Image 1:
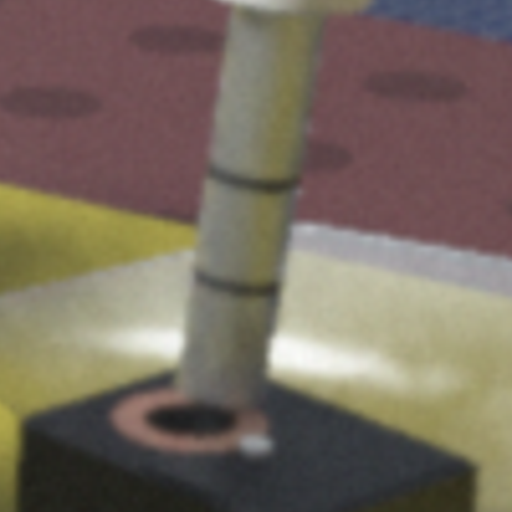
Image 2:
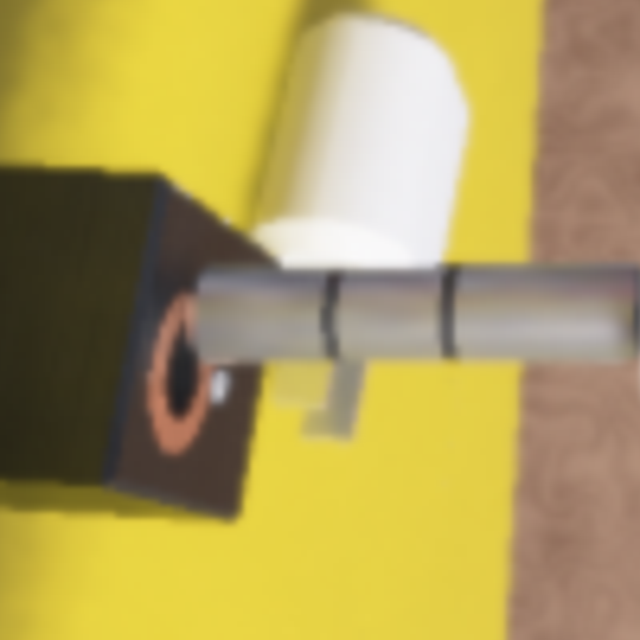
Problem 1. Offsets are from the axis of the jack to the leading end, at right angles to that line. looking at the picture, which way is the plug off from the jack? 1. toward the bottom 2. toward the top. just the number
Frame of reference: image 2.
2
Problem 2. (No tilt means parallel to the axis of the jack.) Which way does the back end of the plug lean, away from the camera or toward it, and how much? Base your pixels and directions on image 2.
Away from the camera, 3 degrees.
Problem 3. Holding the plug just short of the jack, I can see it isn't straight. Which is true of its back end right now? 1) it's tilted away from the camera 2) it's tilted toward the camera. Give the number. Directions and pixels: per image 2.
1
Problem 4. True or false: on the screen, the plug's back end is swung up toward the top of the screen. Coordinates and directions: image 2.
True
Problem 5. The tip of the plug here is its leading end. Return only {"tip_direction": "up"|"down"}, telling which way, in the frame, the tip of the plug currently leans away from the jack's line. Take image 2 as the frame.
{"tip_direction": "down"}
